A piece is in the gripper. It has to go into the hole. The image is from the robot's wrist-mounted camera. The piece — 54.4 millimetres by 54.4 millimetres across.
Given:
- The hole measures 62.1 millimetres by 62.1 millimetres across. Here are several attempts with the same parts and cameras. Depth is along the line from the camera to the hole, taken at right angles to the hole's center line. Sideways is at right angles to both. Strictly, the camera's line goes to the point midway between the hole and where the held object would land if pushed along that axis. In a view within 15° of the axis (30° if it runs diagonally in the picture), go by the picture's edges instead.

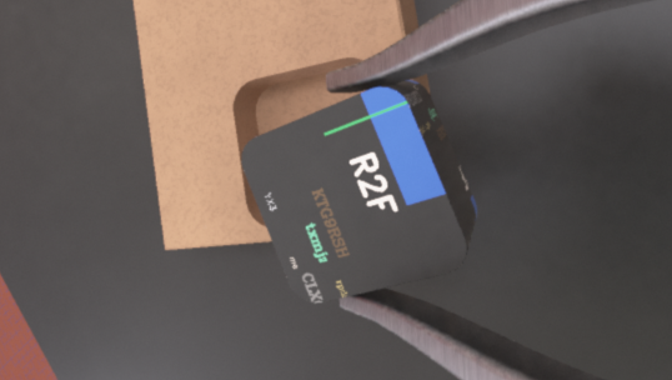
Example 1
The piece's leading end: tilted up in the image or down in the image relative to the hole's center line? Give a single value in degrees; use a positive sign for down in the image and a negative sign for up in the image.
-9
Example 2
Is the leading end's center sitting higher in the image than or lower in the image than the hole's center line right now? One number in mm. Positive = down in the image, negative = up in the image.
12.6
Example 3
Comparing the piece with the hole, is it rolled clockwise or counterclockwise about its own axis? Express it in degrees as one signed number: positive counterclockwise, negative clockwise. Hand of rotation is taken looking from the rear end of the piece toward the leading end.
11

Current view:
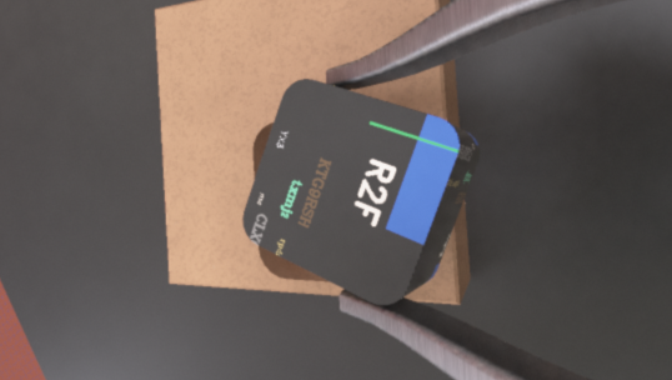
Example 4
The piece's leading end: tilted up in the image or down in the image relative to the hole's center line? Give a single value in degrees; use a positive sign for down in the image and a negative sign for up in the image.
5
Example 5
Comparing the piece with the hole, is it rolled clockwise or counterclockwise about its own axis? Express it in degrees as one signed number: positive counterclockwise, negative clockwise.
-22

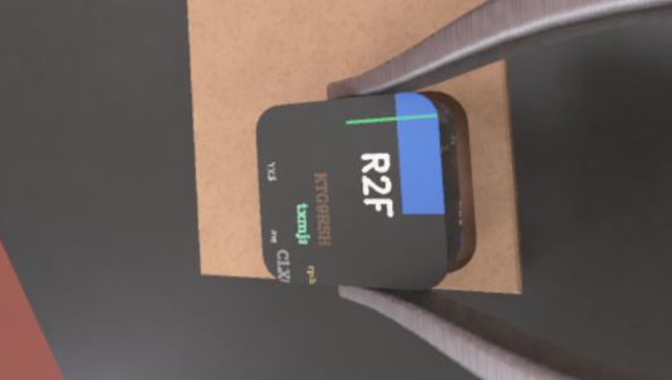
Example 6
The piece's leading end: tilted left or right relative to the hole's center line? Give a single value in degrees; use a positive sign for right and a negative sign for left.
0
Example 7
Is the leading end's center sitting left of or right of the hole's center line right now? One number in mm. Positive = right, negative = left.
0.0
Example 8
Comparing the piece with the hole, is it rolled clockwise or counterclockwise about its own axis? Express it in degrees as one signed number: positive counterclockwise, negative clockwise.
0

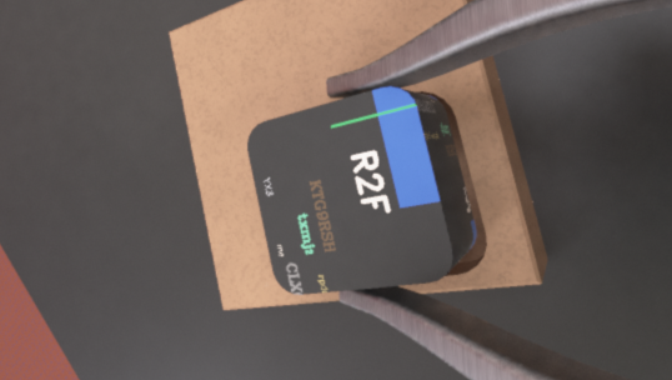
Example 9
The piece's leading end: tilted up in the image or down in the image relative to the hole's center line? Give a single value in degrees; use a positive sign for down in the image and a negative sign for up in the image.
0
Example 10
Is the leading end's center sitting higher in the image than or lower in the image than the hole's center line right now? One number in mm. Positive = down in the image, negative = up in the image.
-2.3
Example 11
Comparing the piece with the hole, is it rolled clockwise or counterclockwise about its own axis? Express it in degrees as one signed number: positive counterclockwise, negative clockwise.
0

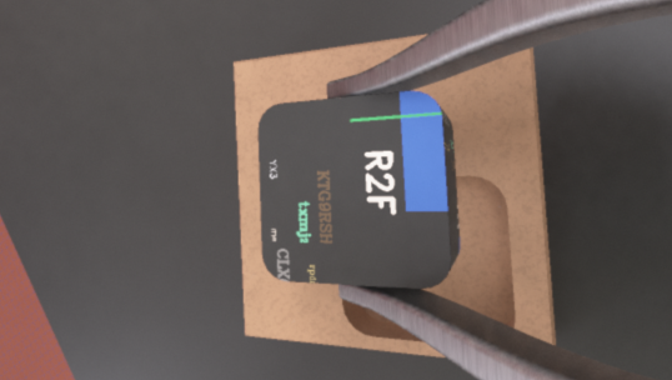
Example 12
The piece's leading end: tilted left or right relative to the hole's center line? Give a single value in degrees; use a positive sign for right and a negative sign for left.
-1
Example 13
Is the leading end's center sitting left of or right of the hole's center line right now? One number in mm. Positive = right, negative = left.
-11.6
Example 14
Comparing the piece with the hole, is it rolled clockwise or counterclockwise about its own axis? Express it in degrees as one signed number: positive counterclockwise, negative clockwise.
0

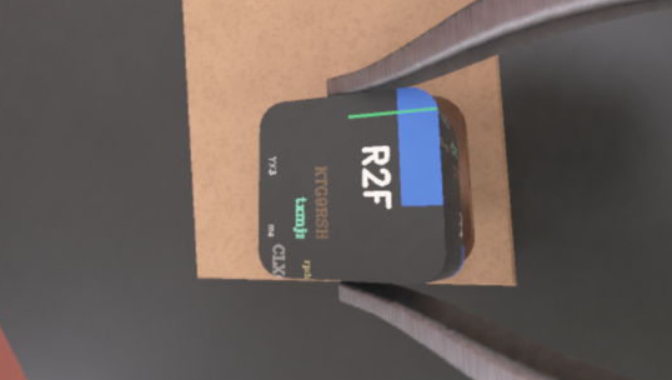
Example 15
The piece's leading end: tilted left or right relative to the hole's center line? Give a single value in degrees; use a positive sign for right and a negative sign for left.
8
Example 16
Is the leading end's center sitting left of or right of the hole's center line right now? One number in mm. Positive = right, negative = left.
0.3
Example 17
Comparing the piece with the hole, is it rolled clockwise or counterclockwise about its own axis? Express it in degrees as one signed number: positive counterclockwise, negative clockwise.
0

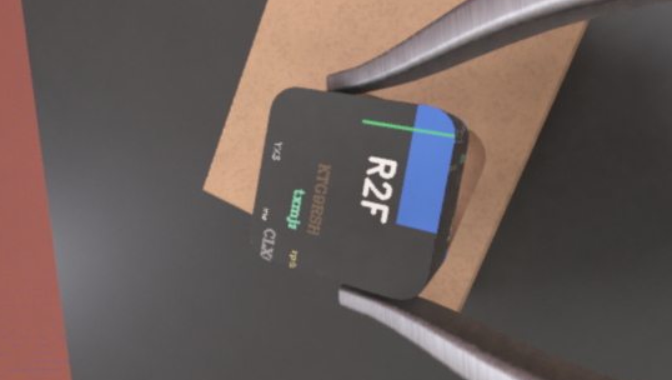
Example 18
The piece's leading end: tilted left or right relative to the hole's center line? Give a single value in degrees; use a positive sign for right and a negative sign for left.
0
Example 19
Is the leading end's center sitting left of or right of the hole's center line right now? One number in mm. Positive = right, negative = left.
3.1
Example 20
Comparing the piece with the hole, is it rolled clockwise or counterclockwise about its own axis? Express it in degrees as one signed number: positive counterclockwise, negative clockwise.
11
